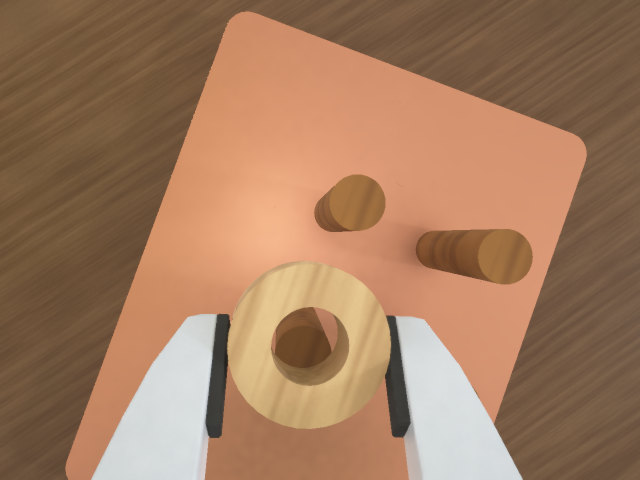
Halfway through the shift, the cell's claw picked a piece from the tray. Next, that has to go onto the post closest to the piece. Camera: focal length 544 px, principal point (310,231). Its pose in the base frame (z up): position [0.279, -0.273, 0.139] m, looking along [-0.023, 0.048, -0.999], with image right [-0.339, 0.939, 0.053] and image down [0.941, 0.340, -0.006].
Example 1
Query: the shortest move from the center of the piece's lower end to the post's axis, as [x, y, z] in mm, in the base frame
[4.3, 1.5, 0.0]
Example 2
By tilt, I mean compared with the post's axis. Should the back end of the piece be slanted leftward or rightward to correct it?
It should be slanted leftward.
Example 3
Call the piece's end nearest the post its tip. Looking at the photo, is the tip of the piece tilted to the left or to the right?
To the left.
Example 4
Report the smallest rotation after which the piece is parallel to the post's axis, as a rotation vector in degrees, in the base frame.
[3, 1, 0]
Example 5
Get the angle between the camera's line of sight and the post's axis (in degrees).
13°
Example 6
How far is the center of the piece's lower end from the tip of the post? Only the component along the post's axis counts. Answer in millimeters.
Can't tell exactly from nearly end-on: about 0 to 11 mm. A side view would help.
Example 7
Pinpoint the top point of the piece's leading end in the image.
(303,260)
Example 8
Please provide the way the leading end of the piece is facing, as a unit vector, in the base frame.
[0.02, -0.05, -1.00]
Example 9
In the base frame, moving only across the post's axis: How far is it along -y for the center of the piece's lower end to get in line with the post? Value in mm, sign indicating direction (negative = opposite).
-1.5
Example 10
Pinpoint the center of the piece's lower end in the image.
(303,333)
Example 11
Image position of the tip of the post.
(303,354)
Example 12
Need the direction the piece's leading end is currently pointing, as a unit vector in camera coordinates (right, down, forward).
[-0.11, 0.00, 0.99]
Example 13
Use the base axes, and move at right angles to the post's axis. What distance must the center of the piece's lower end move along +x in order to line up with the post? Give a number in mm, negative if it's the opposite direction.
4.3
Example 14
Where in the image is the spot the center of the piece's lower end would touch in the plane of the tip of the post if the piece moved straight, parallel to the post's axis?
(303,332)
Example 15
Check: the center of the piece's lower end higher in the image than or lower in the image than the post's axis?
higher
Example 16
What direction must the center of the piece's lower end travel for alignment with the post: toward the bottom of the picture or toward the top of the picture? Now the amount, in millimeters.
down, 4.6 mm
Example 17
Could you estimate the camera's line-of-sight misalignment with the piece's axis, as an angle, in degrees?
12°
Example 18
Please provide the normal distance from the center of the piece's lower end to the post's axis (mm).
4.6 mm
